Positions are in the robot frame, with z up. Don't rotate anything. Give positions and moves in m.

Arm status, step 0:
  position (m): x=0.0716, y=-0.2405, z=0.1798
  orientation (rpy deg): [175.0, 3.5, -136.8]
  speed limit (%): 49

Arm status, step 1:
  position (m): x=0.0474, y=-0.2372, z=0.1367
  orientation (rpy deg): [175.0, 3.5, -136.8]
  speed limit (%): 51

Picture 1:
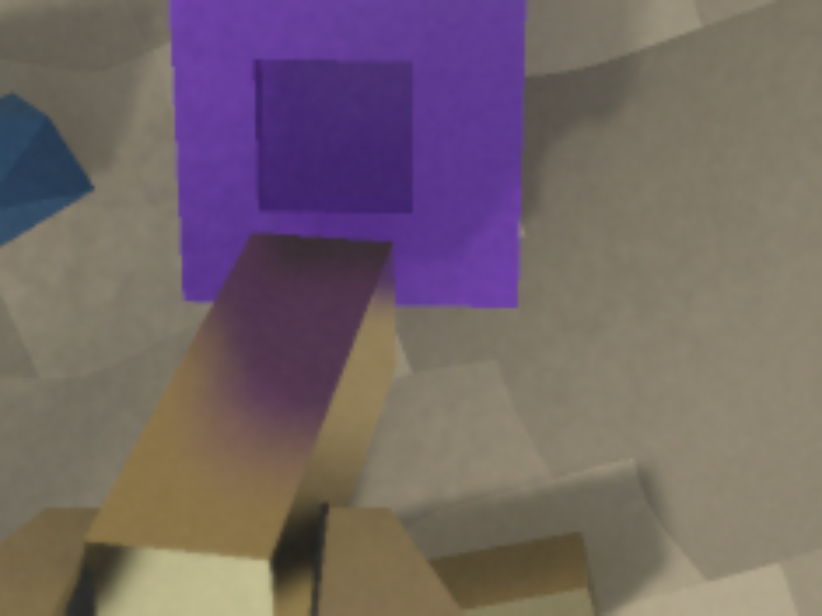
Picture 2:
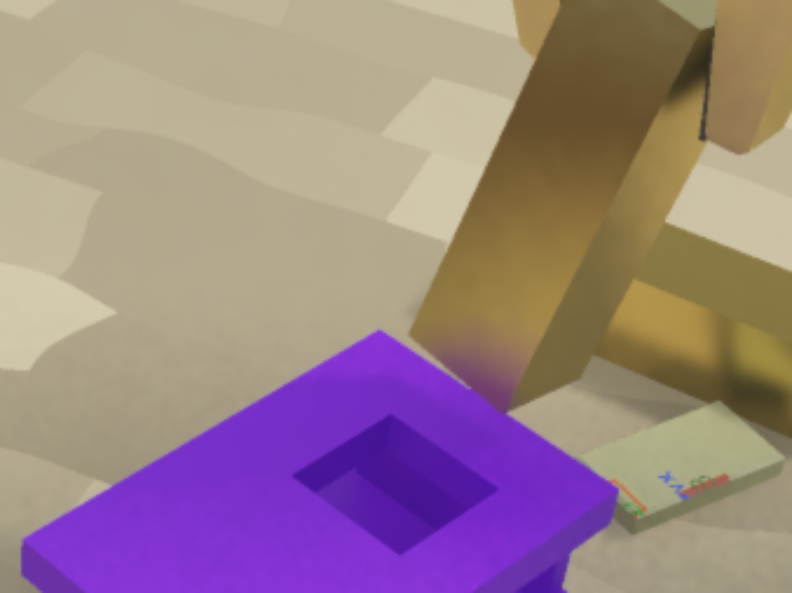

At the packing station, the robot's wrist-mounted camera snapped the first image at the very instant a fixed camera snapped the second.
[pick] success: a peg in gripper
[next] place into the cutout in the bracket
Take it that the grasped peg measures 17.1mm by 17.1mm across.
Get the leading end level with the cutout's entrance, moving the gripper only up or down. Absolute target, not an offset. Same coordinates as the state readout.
x=0.0474, y=-0.2372, z=0.1240
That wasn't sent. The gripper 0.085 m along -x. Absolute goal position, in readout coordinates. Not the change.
x=-0.0376, y=-0.2372, z=0.1367
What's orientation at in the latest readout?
[175.0, 3.5, -136.8]
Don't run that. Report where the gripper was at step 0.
x=0.0716, y=-0.2405, z=0.1798
